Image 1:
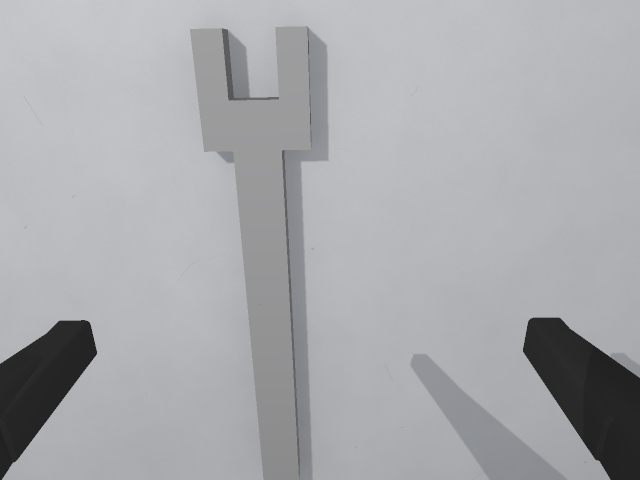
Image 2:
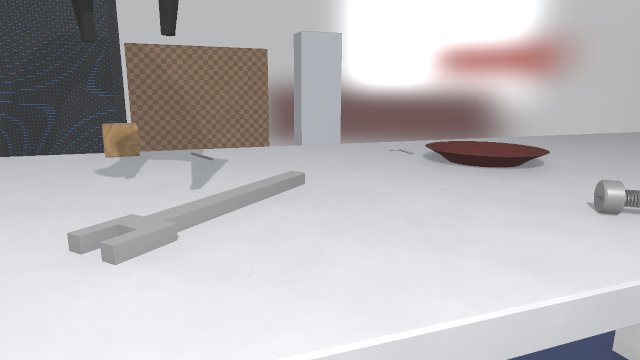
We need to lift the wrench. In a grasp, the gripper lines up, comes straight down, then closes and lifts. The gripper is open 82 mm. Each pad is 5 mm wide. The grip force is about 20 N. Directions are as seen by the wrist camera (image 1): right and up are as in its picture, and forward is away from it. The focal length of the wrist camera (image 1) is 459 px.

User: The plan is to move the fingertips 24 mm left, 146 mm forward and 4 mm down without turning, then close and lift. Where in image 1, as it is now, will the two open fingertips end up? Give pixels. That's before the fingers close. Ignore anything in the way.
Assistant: [188, 284] and [349, 283]

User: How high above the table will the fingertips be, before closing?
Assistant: 9 mm

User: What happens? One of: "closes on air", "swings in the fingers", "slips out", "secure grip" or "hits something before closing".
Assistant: secure grip
